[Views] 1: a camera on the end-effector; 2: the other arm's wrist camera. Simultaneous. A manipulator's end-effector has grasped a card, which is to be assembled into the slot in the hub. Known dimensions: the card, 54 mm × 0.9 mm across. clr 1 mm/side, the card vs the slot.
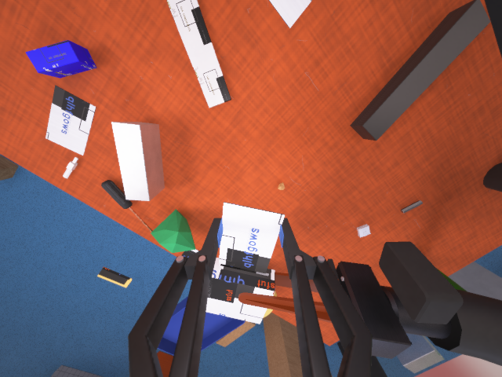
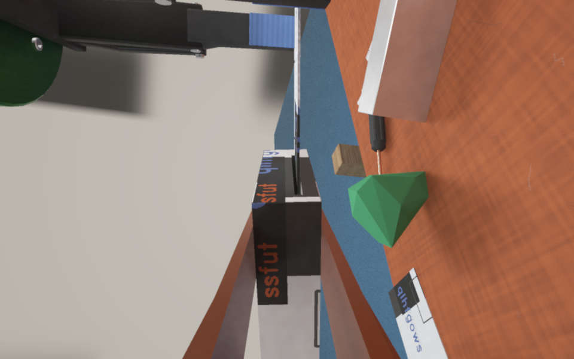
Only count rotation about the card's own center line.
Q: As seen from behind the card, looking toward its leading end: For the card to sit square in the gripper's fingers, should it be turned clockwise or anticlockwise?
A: Anticlockwise
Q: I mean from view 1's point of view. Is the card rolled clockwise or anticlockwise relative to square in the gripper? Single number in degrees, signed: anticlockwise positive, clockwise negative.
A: -8
